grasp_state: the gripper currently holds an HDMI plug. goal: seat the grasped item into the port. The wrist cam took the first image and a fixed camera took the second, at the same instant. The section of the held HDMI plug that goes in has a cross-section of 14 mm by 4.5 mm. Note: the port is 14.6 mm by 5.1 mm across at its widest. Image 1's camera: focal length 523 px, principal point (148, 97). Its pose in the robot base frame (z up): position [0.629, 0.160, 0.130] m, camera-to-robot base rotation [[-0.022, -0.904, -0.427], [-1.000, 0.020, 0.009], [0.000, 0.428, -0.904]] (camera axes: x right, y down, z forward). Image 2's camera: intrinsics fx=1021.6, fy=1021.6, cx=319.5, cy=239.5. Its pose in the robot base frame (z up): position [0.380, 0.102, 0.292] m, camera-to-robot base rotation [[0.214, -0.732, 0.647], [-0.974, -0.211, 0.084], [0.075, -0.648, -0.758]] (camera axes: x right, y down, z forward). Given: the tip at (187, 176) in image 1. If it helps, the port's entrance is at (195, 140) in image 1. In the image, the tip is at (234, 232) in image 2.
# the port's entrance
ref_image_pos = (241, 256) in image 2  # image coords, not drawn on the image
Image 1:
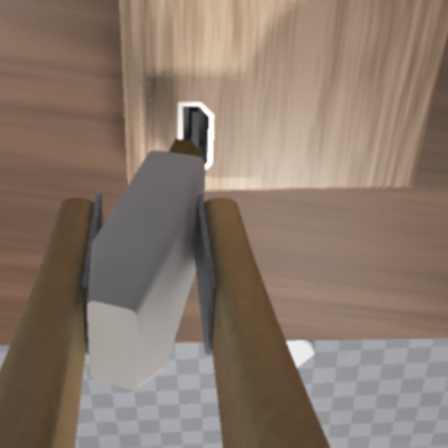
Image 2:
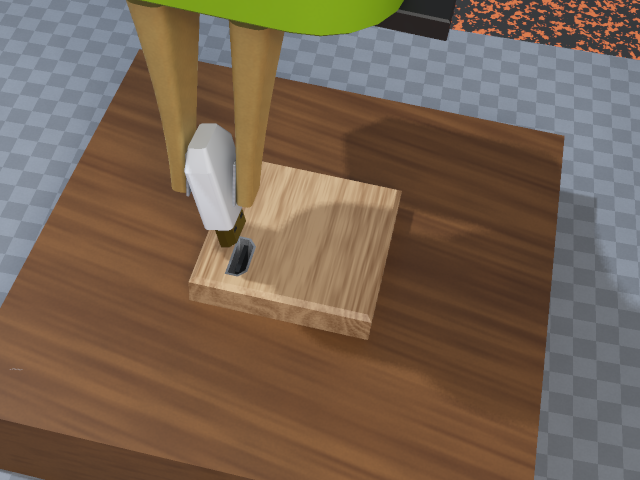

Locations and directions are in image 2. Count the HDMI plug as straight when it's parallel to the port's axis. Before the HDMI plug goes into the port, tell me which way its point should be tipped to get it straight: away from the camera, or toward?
Away

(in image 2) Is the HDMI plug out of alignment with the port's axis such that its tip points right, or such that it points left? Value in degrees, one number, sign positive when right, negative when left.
15

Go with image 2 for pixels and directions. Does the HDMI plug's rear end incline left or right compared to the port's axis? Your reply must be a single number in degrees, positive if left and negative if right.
15

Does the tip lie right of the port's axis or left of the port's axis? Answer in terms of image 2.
Left

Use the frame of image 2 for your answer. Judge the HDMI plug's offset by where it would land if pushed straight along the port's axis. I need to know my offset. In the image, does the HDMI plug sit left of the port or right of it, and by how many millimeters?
Left of it, 2.3 mm
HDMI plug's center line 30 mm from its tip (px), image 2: (209, 155)
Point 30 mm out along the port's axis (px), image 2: (243, 191)
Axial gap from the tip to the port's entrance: 11.6 mm
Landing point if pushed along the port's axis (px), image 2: (234, 256)
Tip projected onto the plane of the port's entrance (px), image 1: (183, 142)

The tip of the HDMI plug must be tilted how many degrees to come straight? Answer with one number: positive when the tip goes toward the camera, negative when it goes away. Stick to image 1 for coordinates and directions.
+6°

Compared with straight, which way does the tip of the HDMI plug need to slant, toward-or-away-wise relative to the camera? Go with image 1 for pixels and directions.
Toward the camera
